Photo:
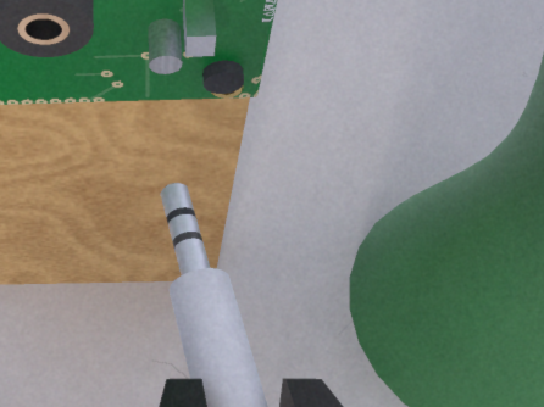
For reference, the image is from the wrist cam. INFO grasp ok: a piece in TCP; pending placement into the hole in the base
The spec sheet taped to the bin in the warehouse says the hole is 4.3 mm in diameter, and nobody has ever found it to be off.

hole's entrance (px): (43, 29)
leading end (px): (173, 188)
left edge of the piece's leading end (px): (163, 190)
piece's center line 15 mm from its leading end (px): (201, 292)
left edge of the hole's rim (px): (25, 29)
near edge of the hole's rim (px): (42, 18)
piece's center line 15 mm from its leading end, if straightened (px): (179, 304)
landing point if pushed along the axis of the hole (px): (169, 106)
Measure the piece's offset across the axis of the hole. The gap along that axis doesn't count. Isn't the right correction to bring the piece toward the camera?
Yes
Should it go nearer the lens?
Yes
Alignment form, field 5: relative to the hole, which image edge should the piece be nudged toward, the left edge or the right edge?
Left edge
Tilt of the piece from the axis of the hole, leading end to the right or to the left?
left
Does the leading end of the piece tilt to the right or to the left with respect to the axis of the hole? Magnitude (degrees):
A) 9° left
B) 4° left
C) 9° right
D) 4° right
A
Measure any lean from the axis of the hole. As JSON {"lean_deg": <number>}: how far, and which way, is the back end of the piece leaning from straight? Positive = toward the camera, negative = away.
{"lean_deg": 11}
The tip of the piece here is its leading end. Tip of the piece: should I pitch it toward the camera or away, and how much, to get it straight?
Toward, 11°
